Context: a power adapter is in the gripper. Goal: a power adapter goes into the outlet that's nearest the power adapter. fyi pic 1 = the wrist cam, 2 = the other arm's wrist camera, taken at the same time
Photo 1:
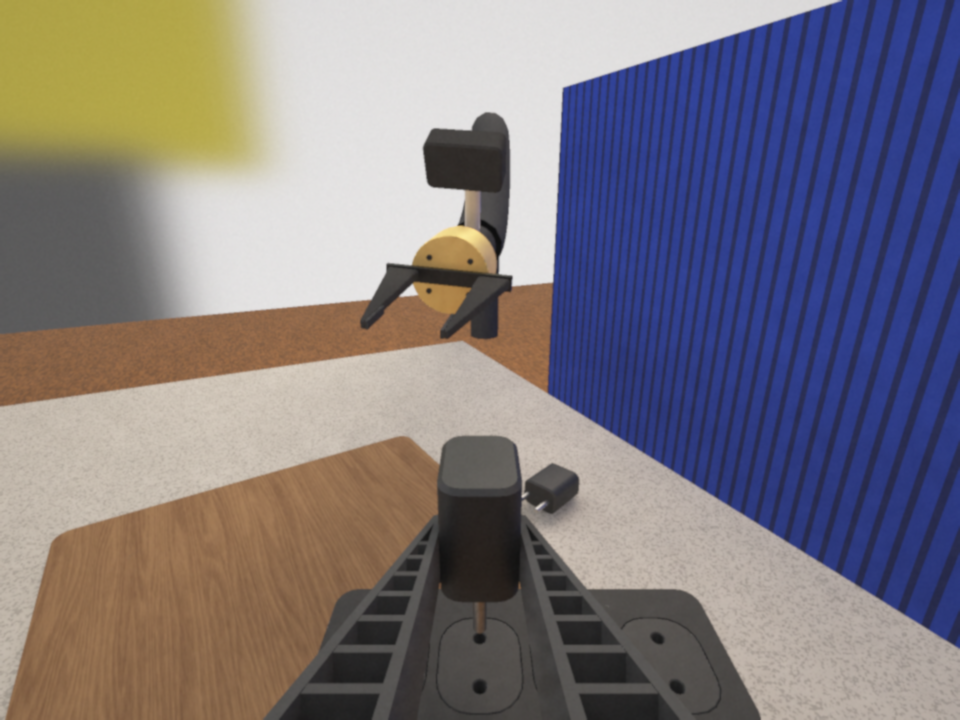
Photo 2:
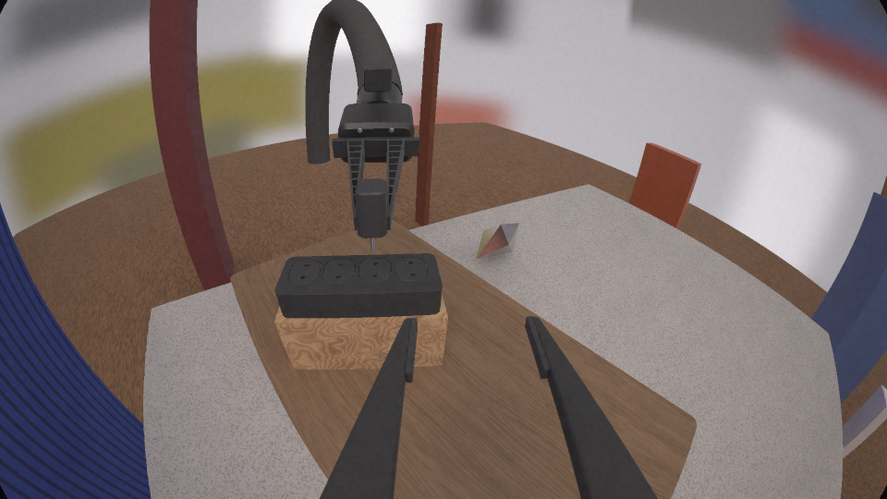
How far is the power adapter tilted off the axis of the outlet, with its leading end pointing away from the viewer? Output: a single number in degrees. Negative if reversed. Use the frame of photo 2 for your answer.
0.0

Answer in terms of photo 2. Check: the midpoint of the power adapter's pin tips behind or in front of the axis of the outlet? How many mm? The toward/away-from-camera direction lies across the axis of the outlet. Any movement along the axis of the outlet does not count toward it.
0.0 mm

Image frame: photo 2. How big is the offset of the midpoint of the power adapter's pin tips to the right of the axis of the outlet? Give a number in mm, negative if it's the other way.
0.0
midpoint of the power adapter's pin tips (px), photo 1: [479, 605]
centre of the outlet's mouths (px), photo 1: [479, 661]
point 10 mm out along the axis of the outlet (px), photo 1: [479, 640]
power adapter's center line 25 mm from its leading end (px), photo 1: [479, 545]
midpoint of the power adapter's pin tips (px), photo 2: [373, 245]
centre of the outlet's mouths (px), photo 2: [374, 269]
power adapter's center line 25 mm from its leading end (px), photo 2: [372, 220]
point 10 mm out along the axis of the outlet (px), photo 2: [374, 260]
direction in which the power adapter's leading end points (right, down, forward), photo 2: [-0.08, 0.84, 0.54]
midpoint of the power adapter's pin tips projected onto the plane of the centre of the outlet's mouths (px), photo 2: [374, 269]
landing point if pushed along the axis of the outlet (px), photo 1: [479, 661]
